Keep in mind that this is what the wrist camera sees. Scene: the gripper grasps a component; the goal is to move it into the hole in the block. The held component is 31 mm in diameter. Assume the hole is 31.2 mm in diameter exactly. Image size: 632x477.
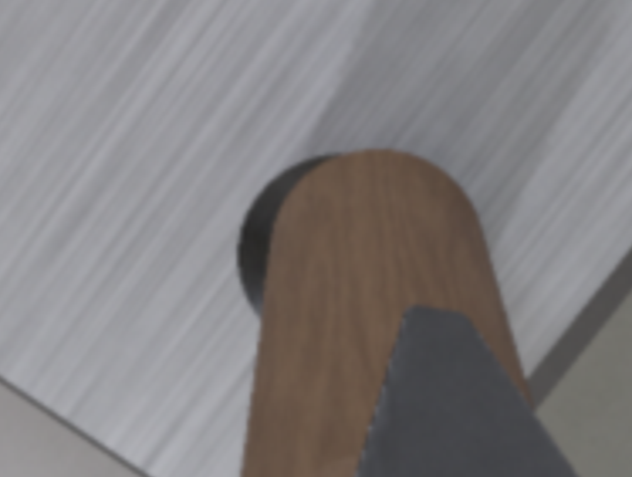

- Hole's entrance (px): (343, 257)
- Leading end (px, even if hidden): (377, 249)
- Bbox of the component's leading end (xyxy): [285, 159, 469, 336]
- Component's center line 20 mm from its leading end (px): (380, 290)
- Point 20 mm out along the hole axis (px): (343, 298)
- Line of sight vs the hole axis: 16°
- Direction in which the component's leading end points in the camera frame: [0.00, -0.23, 0.97]
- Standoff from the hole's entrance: 0 mm
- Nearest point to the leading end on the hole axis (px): (343, 257)
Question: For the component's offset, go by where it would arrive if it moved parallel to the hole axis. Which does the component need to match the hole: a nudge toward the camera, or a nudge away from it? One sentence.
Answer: It needs a nudge away from the camera.
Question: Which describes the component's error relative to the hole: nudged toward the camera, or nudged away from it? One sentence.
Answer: It's nudged toward the camera.
